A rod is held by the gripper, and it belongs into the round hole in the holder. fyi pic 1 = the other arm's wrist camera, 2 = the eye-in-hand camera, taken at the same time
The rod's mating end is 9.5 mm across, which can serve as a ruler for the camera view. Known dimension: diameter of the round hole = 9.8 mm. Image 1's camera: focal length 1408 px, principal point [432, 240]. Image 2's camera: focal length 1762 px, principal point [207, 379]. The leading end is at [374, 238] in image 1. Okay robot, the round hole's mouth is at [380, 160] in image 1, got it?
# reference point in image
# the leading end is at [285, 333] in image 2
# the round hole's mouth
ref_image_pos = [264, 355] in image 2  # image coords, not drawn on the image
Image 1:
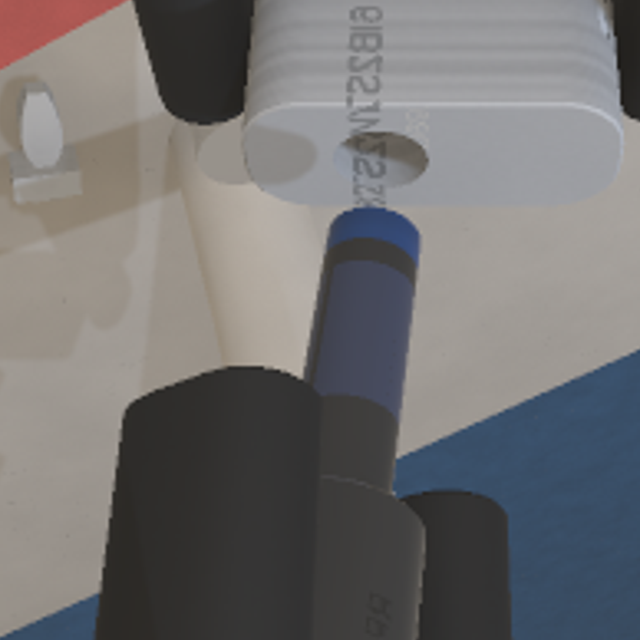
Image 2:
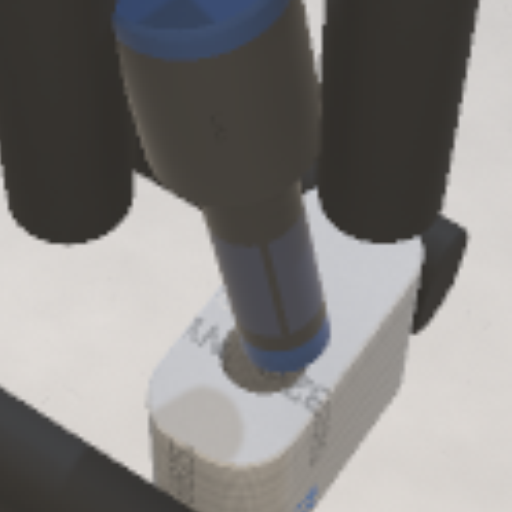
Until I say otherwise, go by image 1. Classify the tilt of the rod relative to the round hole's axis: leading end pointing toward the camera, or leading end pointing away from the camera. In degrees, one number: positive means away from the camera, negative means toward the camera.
8

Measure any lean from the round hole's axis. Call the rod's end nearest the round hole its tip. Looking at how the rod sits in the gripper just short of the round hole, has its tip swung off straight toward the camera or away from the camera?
Its tip has swung 8° away from the camera.

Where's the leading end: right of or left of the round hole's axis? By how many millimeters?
left, 0.4 mm

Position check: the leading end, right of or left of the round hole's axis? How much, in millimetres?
left, 0.4 mm

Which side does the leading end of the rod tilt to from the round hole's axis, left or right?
right

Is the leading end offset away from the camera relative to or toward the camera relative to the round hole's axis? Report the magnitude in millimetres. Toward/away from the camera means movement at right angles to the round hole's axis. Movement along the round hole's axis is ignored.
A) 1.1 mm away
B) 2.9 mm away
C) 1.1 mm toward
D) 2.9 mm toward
B
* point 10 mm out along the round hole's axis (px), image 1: [378, 241]
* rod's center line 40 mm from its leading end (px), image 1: [321, 598]
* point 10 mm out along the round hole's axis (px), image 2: [266, 305]
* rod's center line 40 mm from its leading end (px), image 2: [222, 85]
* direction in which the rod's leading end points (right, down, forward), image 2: [0.17, 0.51, 0.84]
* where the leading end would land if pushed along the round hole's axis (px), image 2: [283, 371]
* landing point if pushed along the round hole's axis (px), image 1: [376, 177]
